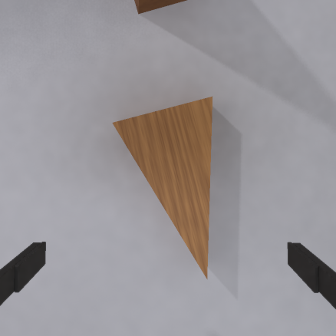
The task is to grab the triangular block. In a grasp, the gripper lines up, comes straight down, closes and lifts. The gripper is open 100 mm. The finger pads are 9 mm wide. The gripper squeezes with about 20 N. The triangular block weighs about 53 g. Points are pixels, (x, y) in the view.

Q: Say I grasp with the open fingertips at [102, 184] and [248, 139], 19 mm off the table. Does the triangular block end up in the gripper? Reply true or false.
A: true
